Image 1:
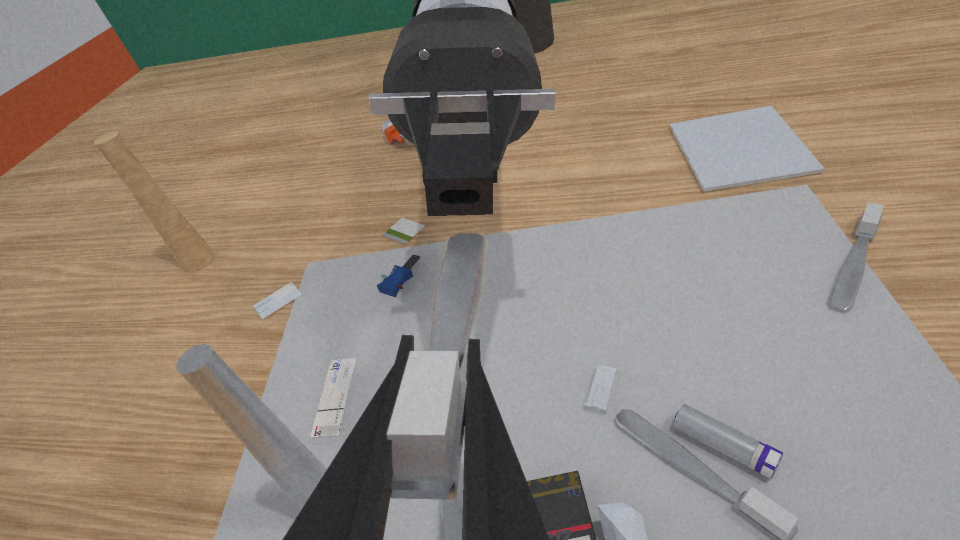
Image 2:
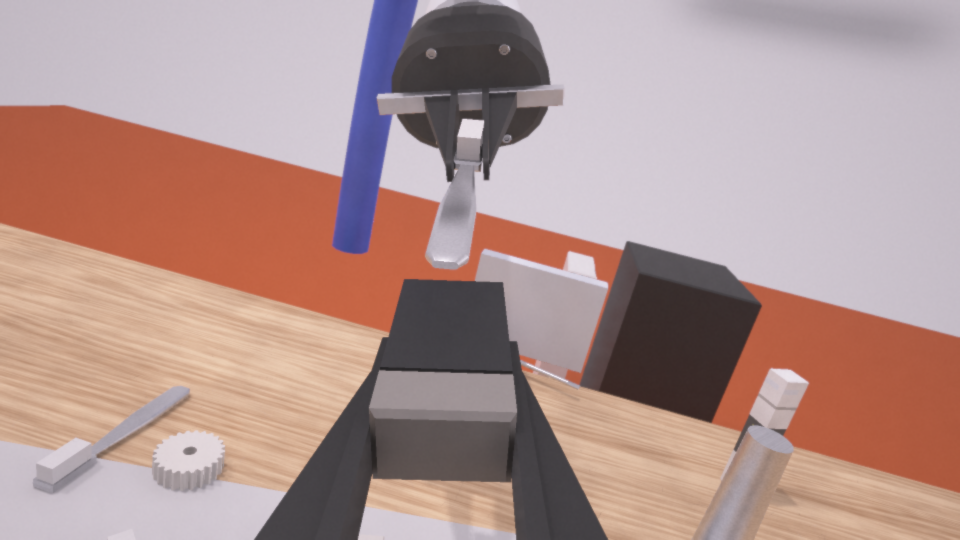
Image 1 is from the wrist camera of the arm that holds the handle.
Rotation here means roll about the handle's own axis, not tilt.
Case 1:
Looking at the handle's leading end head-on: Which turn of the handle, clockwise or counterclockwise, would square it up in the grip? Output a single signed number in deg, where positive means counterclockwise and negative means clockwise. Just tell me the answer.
7

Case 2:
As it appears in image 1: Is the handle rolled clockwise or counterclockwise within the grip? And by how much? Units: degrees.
7 degrees counterclockwise

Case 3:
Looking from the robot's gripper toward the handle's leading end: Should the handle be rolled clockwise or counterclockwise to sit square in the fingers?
Clockwise

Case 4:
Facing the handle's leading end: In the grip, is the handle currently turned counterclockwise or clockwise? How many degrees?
7 degrees clockwise
